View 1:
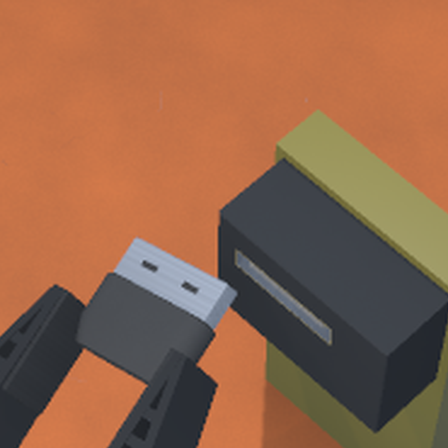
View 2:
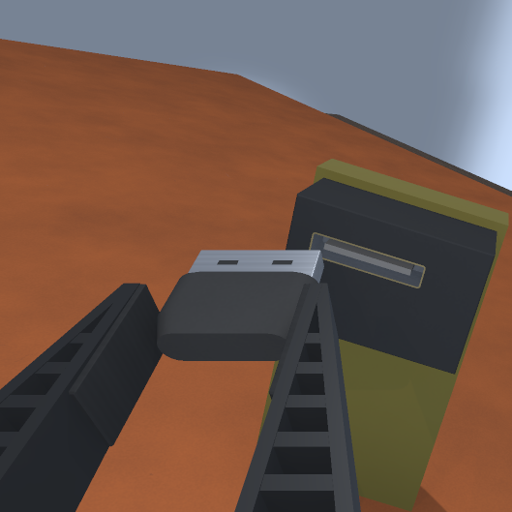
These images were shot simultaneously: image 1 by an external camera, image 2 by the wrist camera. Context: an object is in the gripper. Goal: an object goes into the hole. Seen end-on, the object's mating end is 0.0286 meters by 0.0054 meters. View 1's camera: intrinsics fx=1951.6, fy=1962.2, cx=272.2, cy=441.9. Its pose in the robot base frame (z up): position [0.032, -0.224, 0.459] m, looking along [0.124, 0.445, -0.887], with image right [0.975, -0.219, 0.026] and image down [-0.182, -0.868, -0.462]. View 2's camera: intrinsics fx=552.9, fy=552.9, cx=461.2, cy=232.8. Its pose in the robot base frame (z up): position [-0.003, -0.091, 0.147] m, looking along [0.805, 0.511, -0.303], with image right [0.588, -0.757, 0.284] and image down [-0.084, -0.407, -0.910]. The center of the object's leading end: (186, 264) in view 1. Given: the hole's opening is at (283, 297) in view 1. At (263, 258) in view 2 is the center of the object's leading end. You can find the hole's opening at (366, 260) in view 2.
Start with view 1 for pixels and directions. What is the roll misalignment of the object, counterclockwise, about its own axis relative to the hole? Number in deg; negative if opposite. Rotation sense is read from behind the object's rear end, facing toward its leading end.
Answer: 16

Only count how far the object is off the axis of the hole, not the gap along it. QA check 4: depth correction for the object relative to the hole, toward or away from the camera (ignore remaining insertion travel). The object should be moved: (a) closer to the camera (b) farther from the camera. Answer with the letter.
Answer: a

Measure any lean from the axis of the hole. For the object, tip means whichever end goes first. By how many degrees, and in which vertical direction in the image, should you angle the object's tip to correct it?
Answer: 17° down

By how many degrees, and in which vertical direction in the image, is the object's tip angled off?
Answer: 17° up

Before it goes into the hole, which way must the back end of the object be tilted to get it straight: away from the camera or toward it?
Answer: The back end must be tilted 13° toward the camera.

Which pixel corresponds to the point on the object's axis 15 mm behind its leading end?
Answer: (150, 320)

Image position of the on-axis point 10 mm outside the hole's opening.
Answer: (251, 324)

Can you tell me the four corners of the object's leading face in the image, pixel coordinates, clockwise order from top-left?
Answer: (135, 236), (228, 283), (238, 293), (146, 246)

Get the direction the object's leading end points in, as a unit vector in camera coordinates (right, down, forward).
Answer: [0.53, -0.84, 0.09]

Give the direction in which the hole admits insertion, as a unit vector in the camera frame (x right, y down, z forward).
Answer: [0.70, -0.62, 0.35]

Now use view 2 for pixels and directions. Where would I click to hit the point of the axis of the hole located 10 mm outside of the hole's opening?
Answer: (356, 275)

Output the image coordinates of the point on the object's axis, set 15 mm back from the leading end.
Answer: (244, 302)

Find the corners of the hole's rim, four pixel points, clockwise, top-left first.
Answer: (314, 233), (424, 267), (418, 287), (309, 253)

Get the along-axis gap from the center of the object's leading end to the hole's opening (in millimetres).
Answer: 7.6

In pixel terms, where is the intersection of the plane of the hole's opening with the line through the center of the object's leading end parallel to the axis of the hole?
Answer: (276, 248)

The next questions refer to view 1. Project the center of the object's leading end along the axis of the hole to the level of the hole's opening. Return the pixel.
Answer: (210, 244)

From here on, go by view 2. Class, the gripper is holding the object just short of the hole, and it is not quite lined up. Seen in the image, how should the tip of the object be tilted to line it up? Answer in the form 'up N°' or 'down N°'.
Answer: down 21°

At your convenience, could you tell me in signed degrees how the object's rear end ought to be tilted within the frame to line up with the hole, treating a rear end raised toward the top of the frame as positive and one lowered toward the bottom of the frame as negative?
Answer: +21°
